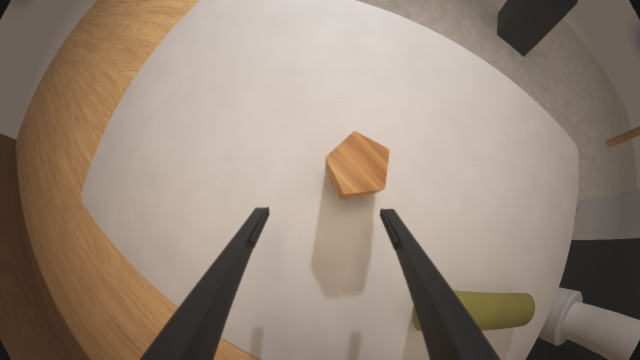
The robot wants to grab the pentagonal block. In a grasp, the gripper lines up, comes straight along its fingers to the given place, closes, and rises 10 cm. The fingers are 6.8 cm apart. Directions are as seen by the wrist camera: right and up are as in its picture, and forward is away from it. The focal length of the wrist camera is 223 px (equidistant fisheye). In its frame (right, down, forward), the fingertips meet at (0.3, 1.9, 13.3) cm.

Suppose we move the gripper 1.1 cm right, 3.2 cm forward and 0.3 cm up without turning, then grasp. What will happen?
The fingers miss it, and close on air.

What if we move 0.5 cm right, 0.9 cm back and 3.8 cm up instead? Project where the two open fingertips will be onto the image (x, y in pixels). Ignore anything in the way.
(274, 147) and (392, 148)

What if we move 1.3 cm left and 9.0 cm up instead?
(254, 75) and (356, 72)

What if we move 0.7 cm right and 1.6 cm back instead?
(276, 214) and (399, 215)
